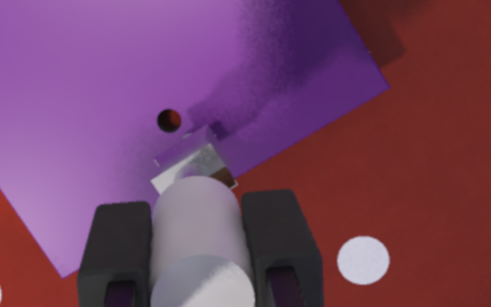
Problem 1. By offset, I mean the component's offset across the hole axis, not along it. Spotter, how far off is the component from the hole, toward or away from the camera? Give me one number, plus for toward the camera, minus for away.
-2.9 mm
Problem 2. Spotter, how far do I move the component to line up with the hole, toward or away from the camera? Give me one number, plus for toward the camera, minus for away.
+2.9 mm
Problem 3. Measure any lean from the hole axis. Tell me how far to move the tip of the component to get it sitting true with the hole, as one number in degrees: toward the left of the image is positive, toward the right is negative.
-6°
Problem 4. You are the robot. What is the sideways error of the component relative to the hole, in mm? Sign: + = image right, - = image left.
+6.0 mm
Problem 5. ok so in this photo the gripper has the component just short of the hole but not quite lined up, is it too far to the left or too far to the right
too far to the right
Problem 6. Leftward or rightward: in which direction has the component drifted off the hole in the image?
Rightward
